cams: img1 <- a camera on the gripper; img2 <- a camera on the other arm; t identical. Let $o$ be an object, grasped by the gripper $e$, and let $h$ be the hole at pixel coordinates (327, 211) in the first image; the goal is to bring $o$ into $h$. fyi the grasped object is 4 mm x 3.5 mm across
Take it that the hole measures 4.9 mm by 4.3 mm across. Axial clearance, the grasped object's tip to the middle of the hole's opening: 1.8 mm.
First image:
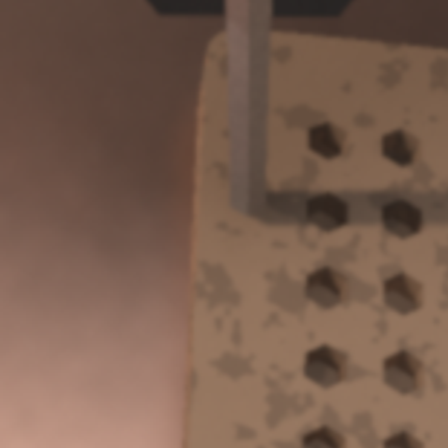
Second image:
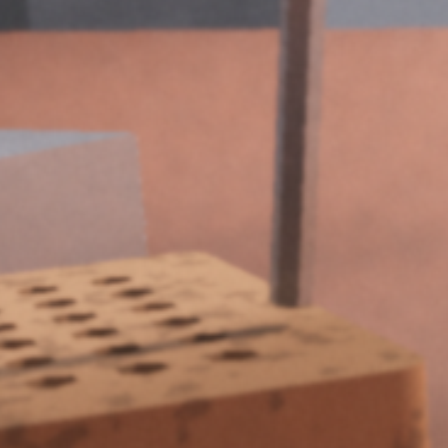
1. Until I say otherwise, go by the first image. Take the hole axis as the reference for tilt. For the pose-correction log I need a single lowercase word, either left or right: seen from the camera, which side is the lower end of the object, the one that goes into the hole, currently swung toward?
right

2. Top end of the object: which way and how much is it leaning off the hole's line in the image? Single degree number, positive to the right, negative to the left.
-6°

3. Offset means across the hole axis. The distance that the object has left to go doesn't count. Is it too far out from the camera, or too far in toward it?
Too far in toward the camera, 2.4 mm.

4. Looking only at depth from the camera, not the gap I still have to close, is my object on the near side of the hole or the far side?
It's on the near side.

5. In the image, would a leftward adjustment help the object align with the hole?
No

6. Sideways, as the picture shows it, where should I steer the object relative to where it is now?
Further right

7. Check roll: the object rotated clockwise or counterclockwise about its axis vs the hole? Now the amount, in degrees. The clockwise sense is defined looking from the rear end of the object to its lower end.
Counterclockwise, 1°

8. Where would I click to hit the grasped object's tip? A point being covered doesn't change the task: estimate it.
(247, 200)

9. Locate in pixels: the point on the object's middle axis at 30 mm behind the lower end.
(249, 30)

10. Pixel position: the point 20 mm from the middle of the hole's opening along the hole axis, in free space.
(363, 114)

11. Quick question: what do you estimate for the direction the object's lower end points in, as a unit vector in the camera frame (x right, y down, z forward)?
[0.01, 0.24, 0.97]

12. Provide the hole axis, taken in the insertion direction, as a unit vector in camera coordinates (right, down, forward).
[-0.10, 0.22, 0.97]

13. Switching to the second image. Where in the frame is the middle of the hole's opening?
(203, 337)

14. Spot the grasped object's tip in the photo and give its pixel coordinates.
(290, 305)

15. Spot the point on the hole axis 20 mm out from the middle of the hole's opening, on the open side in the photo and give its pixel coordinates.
(185, 109)

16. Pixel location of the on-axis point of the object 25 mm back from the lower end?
(302, 19)

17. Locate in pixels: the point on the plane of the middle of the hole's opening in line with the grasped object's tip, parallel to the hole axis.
(292, 324)

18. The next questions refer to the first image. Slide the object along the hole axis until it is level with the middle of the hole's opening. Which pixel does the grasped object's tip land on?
(245, 208)

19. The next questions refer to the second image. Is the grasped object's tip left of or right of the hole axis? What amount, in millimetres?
Right, 7.9 mm

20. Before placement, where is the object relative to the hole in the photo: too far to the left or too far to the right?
It's too far to the right.
